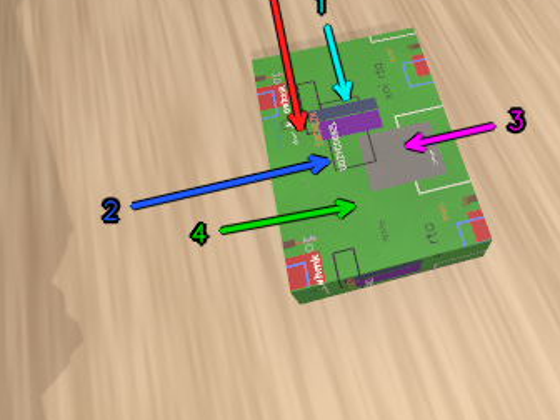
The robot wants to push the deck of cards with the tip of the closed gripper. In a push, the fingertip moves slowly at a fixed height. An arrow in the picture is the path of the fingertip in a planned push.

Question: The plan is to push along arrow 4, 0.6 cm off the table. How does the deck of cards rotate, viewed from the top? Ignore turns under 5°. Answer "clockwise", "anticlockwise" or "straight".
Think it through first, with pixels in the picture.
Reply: The push goes from (222, 230) to (352, 206).
In the picture, it goes mostly right.
The center of mass is at (361, 153). Projected to the push's height, it's at (362, 157).
The push's line passes below the center of mass.
Pushing right, below the center of mass, turns it counterclockwise.
Answer: anticlockwise
